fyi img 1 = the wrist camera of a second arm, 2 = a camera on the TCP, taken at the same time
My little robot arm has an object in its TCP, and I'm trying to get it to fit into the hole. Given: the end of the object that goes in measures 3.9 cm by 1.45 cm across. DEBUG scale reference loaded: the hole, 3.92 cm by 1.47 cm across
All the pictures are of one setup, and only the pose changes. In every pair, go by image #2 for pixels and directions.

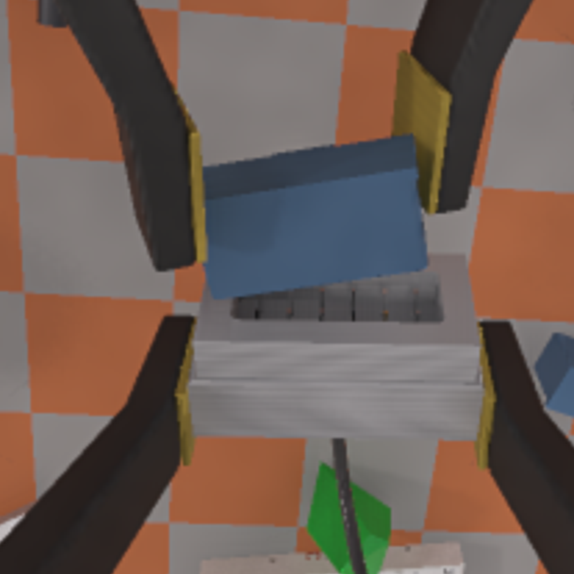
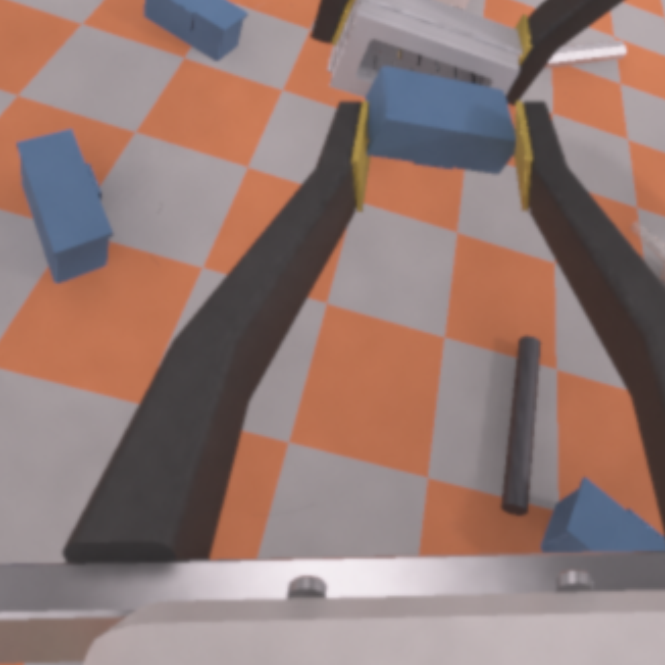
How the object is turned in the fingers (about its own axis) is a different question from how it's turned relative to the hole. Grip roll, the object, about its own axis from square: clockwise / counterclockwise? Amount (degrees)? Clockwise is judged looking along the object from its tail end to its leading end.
25° clockwise

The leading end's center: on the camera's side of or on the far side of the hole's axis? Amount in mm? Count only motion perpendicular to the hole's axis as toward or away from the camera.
0.5 mm to the far side

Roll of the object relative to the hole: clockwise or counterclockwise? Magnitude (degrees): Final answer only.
1° clockwise

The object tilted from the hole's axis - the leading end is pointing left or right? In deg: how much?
7° left
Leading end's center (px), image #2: [435, 94]

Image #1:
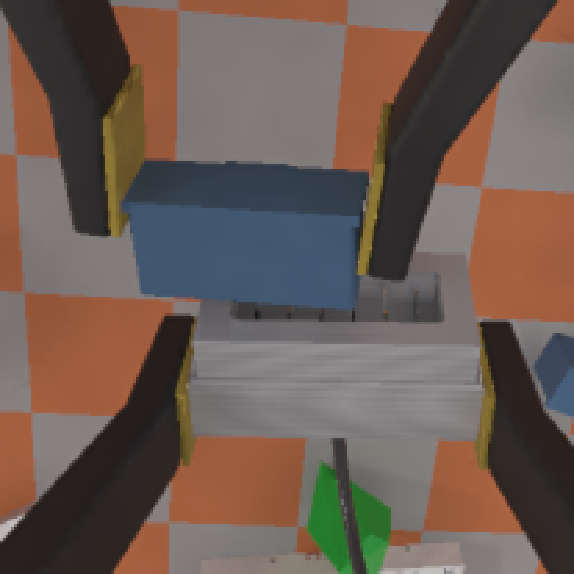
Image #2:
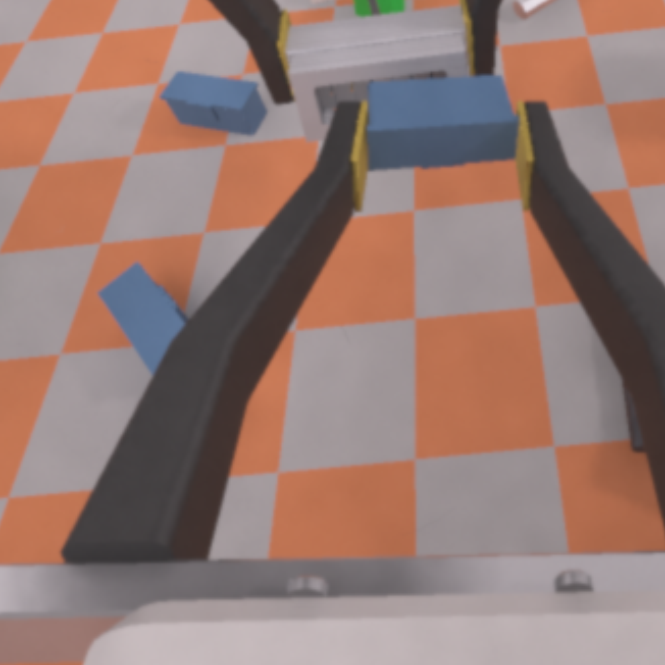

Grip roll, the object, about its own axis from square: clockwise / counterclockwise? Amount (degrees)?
2° clockwise

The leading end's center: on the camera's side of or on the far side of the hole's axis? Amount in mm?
2.6 mm to the camera's side

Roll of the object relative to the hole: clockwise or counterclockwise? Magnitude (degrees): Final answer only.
7° clockwise

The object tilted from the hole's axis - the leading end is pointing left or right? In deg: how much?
2° left
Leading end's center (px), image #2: [435, 96]

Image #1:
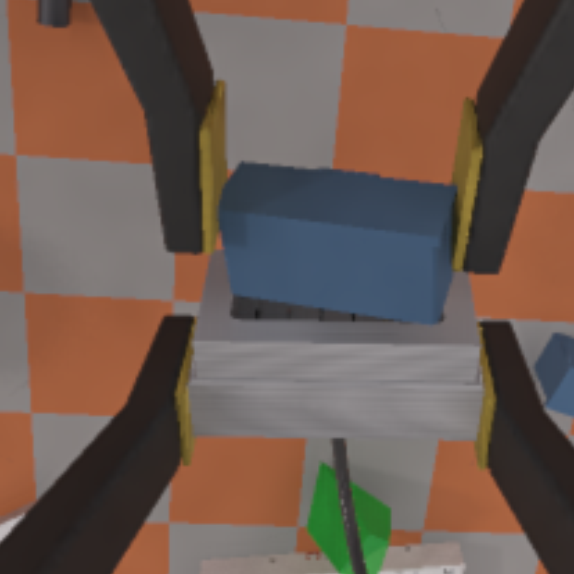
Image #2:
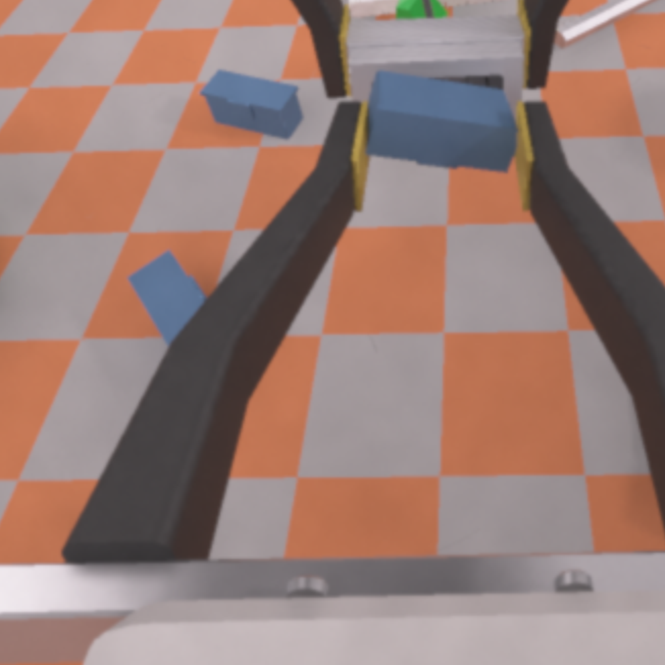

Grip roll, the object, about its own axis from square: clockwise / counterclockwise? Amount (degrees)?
16° clockwise

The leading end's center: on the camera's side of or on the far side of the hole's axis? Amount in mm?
2.1 mm to the camera's side

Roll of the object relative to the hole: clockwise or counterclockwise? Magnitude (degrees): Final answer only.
17° clockwise

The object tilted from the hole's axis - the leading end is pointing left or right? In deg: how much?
5° left
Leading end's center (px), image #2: [436, 100]

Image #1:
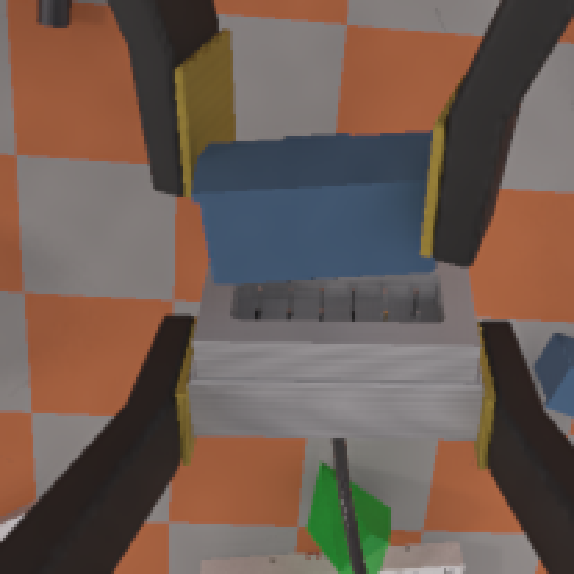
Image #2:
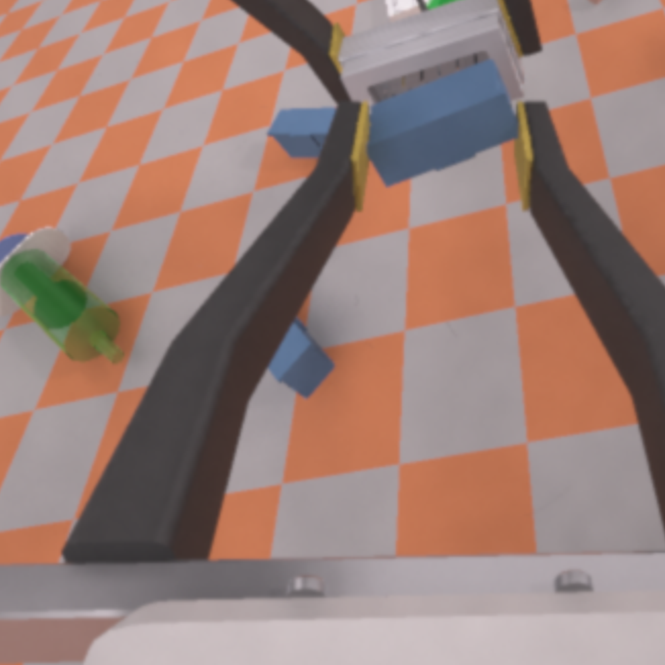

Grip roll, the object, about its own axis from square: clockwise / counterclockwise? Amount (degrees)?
23° counterclockwise

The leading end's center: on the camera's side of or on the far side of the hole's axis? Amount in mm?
2.8 mm to the camera's side

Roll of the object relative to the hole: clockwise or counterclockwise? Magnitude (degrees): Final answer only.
3° counterclockwise

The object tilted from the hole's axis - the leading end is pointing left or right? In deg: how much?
3° left
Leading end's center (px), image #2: [439, 101]
